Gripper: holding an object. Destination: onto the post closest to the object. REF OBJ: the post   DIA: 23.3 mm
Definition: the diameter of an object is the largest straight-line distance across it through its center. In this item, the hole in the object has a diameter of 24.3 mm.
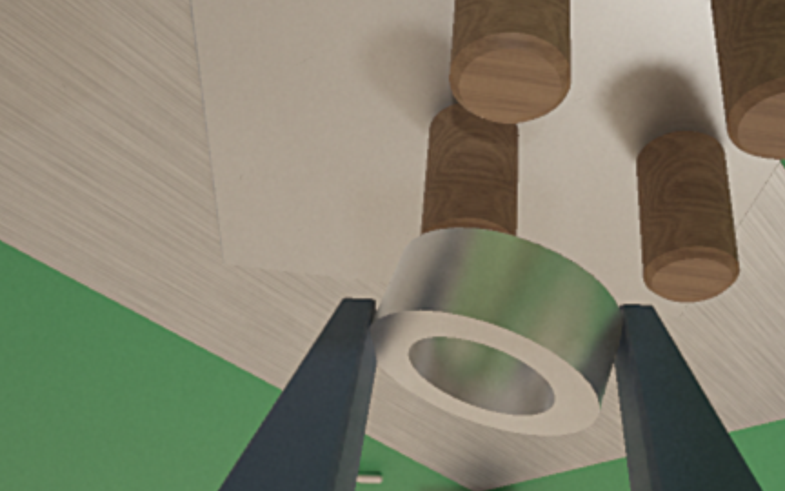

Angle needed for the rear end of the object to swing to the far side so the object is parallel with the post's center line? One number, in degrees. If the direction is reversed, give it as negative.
-3

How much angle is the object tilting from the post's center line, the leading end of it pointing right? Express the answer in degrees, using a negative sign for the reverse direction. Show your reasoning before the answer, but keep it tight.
Leading end at [509, 298]
10 mm back along its center line: [490, 350]
If it were straight, that would be at [508, 351]
The difference has a component of 17.8 px left
At about 6.32 px/mm, that's 17.8 / 6.32 = 2.8 mm
Its rear end leans asin(2.8 / 10) = 16° that way, so its leading end points right
=> 16

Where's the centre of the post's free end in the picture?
[510, 88]

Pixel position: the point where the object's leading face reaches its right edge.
[623, 330]

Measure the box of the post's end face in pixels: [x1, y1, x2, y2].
[459, 49, 560, 123]

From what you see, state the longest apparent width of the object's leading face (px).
234 px

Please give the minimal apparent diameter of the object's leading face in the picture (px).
112 px

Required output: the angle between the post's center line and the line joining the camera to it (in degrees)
45°

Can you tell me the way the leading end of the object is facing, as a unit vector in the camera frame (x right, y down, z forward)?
[0.32, -0.84, 0.44]

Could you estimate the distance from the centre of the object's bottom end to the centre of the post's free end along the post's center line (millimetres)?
47.2 mm

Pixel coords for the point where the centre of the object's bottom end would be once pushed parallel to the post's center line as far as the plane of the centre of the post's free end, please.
[514, 88]

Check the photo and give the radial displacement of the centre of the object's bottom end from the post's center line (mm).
0.9 mm
